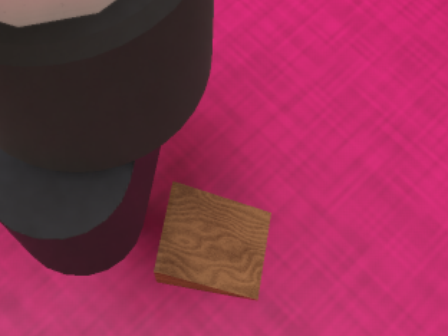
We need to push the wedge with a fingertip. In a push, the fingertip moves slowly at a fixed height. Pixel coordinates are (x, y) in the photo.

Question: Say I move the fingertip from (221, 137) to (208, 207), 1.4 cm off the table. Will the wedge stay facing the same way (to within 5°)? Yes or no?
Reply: Yes
